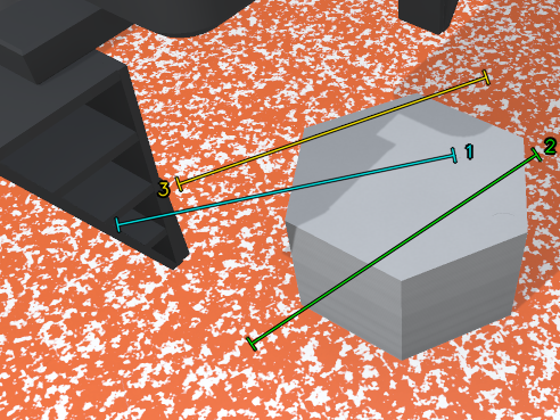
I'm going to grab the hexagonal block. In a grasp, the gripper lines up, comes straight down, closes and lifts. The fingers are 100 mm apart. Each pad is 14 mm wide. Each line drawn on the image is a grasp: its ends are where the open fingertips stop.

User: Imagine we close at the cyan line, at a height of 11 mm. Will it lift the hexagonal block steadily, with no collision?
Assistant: No
